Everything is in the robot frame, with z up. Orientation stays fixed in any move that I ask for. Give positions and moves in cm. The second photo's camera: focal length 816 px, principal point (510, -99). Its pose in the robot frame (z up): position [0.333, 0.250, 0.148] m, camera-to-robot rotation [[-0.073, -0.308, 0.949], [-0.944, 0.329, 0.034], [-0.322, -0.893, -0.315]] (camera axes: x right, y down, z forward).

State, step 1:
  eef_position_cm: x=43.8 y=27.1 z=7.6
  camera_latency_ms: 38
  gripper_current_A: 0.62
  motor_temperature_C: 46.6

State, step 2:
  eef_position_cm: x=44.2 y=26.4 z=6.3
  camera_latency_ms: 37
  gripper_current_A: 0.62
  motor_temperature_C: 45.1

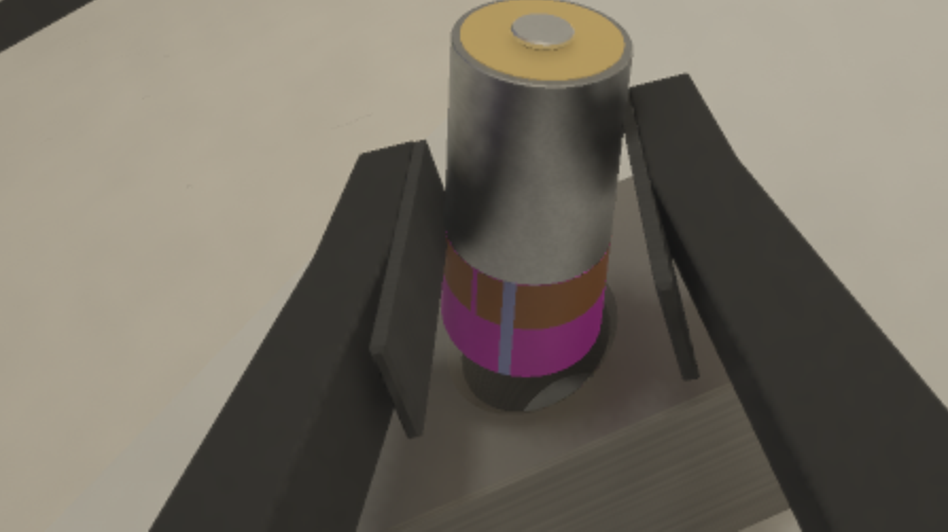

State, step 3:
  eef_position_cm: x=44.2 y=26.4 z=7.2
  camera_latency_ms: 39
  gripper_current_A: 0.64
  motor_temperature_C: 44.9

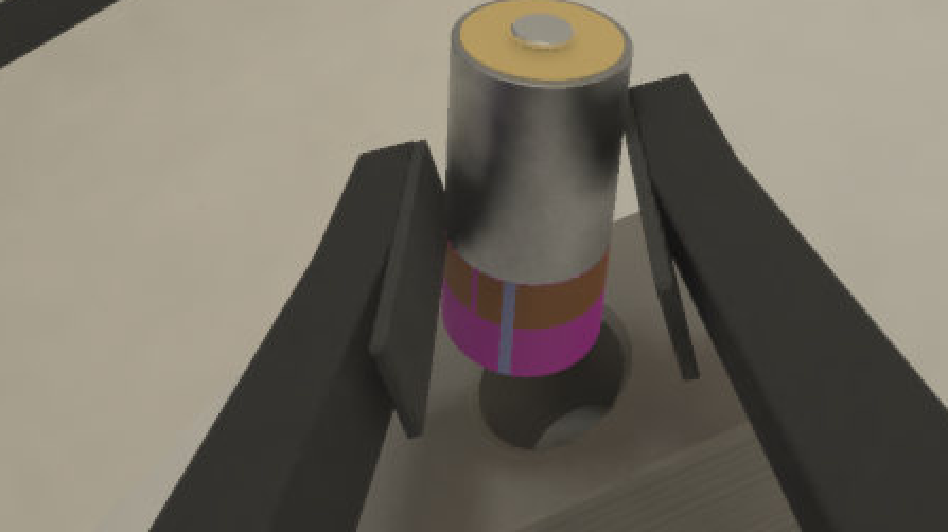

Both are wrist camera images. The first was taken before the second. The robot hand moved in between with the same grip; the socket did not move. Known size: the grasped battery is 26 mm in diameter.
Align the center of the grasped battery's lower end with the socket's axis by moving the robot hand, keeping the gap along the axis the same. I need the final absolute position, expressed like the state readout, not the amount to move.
x=44.6 y=26.5 z=7.2
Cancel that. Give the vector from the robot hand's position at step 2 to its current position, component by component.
x=0.0 y=0.0 z=0.9
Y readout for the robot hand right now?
26.4
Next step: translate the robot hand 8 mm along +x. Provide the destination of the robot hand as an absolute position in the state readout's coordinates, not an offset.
x=45.0 y=26.4 z=7.2
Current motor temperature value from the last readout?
44.9 C
